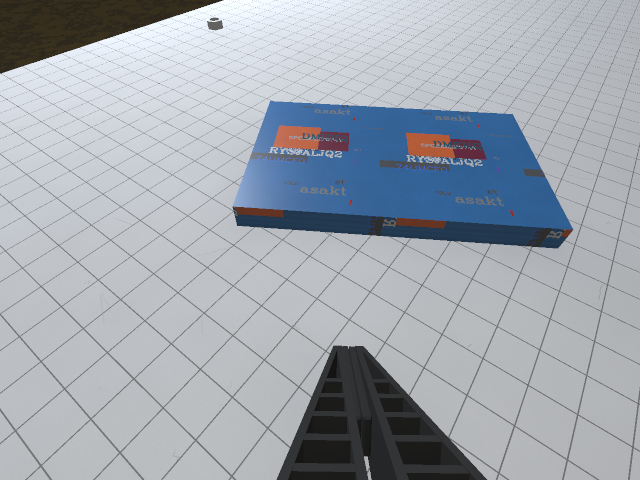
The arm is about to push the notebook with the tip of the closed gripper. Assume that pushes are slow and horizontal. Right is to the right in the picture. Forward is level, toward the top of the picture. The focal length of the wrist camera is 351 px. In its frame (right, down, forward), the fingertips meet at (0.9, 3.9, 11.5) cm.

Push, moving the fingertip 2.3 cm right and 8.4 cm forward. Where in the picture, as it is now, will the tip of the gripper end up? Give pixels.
(386, 189)

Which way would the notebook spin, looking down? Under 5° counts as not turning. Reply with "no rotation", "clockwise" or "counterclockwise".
no rotation
